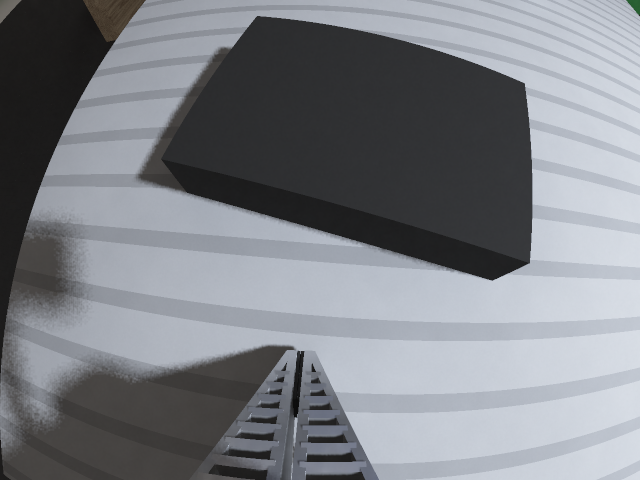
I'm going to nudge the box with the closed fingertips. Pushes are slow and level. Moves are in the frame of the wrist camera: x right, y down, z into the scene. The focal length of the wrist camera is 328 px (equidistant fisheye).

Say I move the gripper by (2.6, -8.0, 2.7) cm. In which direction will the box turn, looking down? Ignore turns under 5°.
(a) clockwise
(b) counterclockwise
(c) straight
c

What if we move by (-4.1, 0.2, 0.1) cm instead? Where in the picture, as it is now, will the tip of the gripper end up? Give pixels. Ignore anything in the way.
(207, 359)
